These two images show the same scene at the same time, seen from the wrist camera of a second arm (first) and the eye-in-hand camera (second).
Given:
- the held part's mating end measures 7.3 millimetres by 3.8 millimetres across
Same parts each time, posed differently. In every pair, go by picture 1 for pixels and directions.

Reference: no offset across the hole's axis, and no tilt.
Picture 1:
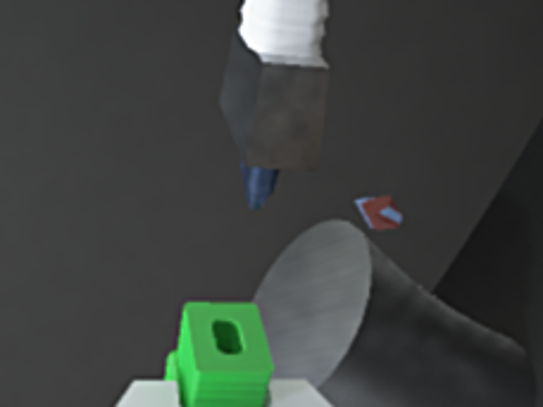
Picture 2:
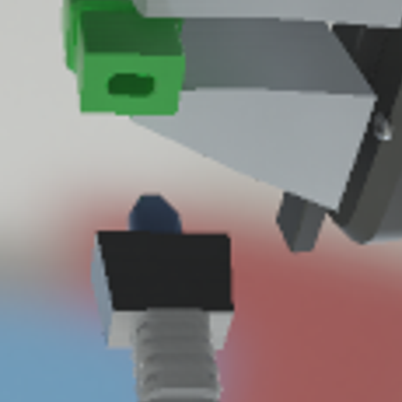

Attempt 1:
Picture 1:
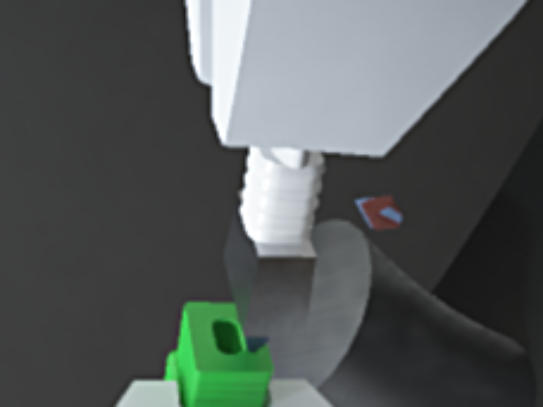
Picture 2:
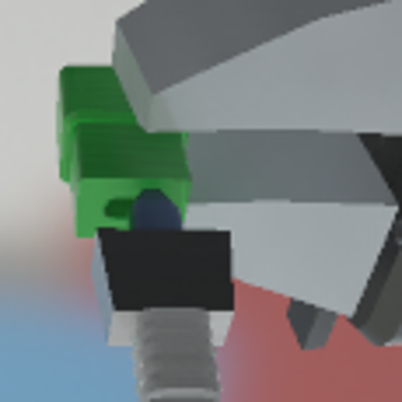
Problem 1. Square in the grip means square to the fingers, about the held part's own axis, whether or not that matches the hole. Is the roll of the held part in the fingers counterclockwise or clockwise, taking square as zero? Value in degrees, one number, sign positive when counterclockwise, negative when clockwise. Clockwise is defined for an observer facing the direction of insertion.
0.0
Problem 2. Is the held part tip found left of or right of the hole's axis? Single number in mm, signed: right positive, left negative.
4
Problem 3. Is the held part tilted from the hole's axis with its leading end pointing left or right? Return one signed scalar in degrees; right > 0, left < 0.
1.4
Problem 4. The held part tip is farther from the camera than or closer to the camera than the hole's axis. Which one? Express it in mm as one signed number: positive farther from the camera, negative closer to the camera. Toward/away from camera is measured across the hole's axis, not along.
-1
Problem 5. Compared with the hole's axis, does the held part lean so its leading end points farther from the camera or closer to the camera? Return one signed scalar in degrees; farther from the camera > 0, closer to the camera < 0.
0.5
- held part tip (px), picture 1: (251, 345)

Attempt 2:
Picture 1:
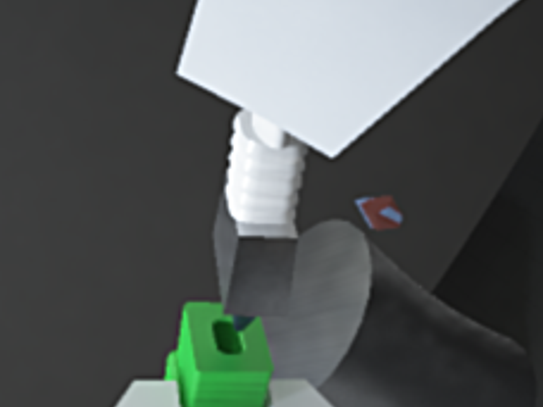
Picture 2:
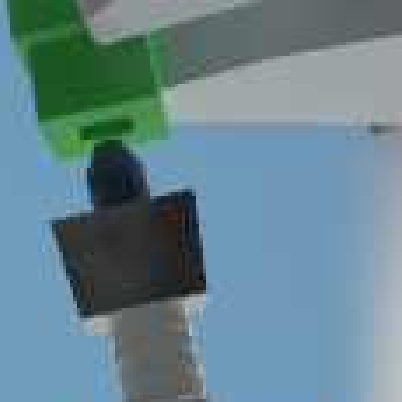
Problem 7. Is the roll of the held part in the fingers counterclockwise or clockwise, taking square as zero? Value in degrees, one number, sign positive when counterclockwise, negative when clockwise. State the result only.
13.4
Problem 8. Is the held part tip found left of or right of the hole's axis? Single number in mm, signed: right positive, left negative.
1
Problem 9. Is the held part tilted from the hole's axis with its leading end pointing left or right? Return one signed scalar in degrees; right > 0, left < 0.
1.1
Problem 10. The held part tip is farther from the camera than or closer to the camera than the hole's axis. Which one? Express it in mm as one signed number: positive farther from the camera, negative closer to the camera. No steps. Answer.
0
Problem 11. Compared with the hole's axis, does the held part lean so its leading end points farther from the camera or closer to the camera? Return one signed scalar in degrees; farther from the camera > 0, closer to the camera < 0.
2.9
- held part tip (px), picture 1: (238, 324)
